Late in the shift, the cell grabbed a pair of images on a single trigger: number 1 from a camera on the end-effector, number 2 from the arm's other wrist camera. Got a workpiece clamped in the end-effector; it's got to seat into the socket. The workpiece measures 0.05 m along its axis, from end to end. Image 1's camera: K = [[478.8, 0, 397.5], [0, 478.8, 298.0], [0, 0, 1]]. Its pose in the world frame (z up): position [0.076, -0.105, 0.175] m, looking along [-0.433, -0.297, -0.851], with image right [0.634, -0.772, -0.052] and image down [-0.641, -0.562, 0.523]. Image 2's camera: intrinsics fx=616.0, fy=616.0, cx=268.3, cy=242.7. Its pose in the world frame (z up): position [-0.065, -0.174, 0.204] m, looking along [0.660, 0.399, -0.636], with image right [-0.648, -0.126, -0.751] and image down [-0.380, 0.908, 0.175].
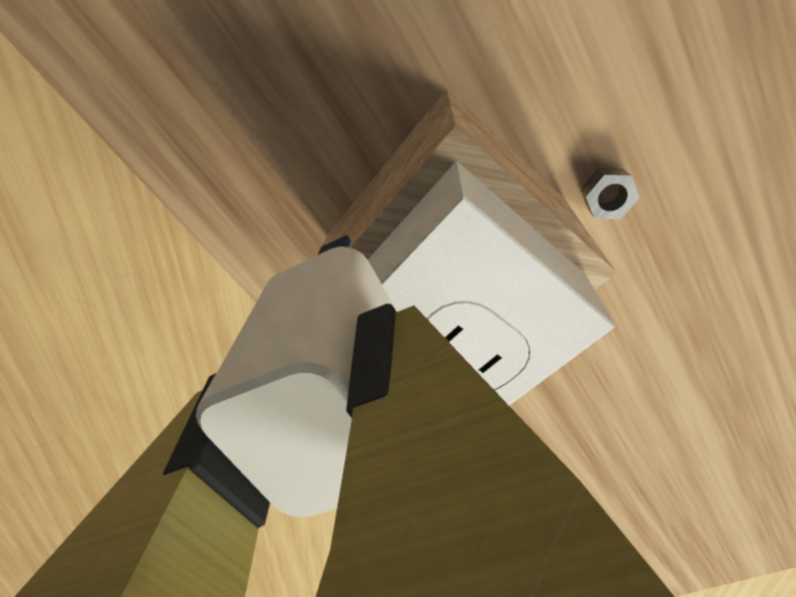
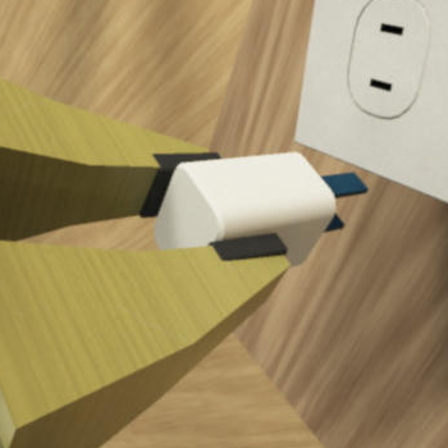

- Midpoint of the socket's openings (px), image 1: (471, 350)
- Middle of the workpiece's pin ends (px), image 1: (351, 267)
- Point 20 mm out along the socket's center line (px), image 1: (478, 410)
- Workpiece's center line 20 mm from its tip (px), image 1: (337, 319)
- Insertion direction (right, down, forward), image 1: [0.05, -0.52, 0.85]
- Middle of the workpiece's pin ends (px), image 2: (349, 200)
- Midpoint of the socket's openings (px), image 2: (386, 57)
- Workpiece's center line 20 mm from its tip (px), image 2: (290, 210)
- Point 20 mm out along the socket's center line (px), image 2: (327, 56)
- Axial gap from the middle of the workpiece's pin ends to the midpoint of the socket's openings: 0.003 m
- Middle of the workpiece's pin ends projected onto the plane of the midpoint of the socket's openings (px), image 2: (356, 199)
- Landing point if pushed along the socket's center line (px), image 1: (353, 261)

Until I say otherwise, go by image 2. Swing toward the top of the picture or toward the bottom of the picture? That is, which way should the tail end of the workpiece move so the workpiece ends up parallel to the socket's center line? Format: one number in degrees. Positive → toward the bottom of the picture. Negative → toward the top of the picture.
1

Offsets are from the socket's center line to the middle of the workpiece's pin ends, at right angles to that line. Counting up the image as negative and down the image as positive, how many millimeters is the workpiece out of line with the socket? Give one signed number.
+33 mm

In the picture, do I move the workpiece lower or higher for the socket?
Move it higher in the picture.

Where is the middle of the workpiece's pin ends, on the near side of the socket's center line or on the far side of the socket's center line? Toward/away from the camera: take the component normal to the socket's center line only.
Far side

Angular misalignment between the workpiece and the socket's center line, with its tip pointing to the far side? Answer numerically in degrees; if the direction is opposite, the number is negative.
-1

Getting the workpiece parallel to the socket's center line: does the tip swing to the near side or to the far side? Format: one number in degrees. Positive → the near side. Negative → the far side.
-1

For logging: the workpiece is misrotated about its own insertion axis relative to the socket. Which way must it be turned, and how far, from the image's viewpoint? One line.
counterclockwise 24 degrees

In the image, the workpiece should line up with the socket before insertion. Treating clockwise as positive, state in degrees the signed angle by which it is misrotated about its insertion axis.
+24°

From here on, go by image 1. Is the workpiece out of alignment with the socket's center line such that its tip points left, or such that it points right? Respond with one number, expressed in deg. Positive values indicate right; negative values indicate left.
-1
